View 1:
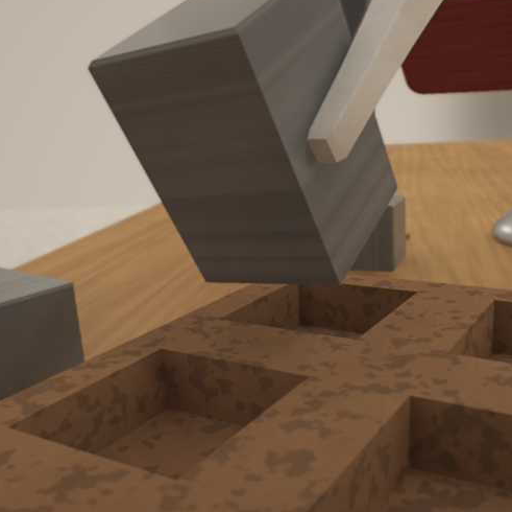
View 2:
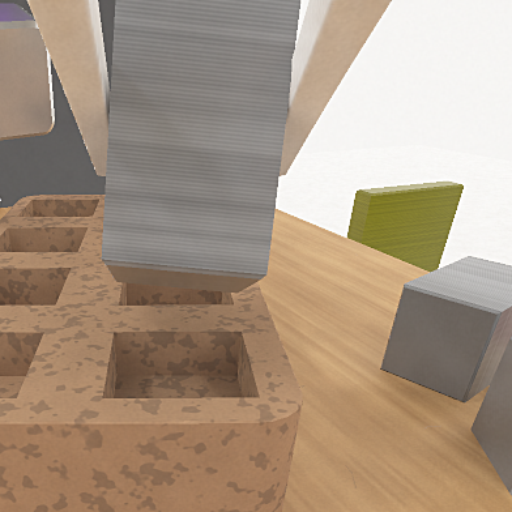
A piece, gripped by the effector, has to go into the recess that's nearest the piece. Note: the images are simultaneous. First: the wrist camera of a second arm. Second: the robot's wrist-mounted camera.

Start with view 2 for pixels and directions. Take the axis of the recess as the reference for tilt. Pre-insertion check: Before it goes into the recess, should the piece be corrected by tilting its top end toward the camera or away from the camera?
Its top end should be tilted 25° toward the camera.

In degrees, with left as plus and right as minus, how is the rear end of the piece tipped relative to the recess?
-4°

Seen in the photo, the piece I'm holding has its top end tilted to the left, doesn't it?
No

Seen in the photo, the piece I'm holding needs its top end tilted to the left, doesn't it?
Yes

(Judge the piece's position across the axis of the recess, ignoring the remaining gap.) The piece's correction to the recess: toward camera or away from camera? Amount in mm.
Toward camera, 5.3 mm.

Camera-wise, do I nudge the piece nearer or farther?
nearer

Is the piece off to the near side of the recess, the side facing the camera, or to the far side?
far
